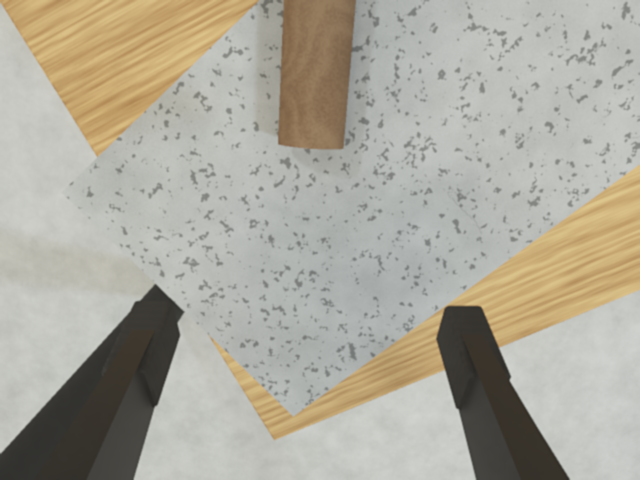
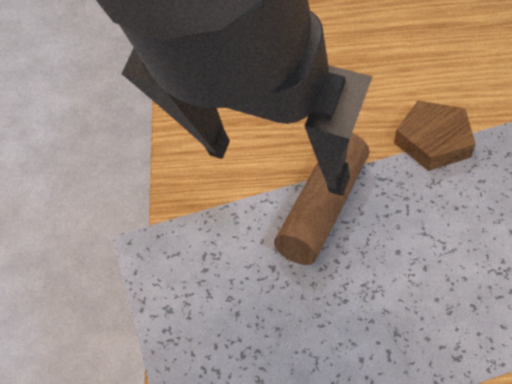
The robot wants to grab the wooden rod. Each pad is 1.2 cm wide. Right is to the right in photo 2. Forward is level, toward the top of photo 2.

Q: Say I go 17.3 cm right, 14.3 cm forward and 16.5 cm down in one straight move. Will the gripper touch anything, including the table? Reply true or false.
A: true
